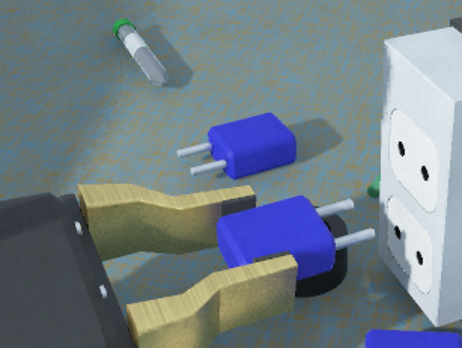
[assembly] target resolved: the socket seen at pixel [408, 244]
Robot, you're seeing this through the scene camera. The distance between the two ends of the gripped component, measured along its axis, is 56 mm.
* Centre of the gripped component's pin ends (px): [362, 218]
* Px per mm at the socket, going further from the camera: 1.0
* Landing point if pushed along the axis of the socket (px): [398, 208]
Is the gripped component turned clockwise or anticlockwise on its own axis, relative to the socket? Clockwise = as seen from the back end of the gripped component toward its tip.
Clockwise
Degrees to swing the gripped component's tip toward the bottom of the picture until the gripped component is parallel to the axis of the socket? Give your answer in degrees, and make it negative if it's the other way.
1
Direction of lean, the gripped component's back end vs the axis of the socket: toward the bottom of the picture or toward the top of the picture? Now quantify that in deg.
Down, 1°
